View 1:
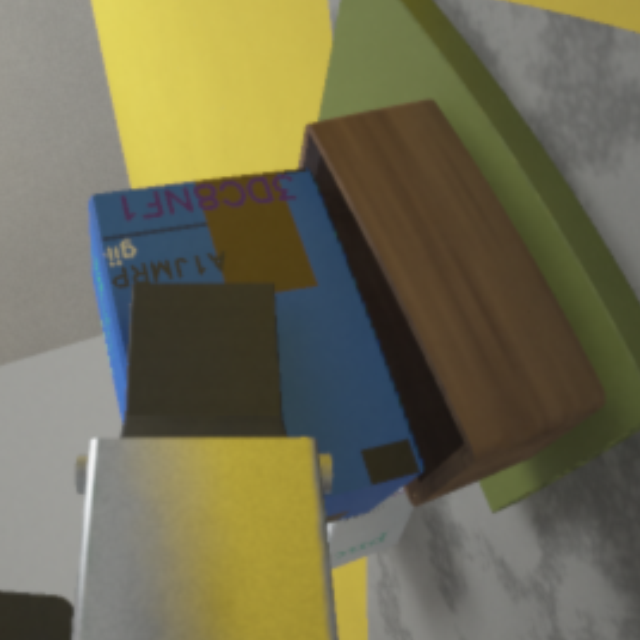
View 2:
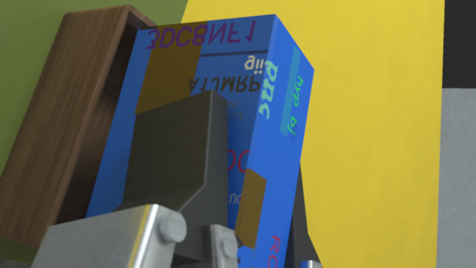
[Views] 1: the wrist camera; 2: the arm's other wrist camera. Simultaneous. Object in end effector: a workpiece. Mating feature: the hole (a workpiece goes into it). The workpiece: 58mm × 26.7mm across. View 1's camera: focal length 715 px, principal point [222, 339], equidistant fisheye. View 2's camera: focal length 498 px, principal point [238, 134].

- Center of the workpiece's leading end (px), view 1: [344, 340]
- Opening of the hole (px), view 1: [364, 318]
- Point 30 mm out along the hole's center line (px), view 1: [206, 367]
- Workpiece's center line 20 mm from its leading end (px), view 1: [237, 360]
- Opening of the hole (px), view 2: [133, 141]
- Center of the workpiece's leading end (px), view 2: [140, 148]
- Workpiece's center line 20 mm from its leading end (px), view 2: [203, 151]
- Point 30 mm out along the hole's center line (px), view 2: [219, 149]
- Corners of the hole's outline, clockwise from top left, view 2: [131, 20], [193, 67], [135, 255], [56, 236]
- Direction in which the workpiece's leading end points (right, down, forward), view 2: [-0.88, -0.02, 0.48]
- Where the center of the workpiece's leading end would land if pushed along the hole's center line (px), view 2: [127, 147]
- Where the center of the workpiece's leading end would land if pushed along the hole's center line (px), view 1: [368, 332]
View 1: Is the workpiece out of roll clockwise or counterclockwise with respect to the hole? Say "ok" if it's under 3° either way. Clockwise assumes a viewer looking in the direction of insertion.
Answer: ok
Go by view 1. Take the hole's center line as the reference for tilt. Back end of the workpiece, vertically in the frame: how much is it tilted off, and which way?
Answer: 7°, up
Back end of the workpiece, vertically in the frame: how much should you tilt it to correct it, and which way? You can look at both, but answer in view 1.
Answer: 7°, down
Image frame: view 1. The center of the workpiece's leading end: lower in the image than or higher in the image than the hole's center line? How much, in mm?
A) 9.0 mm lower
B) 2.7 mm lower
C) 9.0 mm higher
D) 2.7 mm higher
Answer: B
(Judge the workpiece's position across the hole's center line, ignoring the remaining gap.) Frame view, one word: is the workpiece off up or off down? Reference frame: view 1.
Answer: down
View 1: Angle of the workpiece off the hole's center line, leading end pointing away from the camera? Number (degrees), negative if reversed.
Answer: 4
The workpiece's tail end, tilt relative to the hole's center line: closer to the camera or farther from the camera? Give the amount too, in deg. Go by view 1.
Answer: 4° closer
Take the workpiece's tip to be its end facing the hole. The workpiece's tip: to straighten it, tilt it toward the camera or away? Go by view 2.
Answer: Away, by 7°.
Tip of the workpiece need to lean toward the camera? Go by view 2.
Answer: No
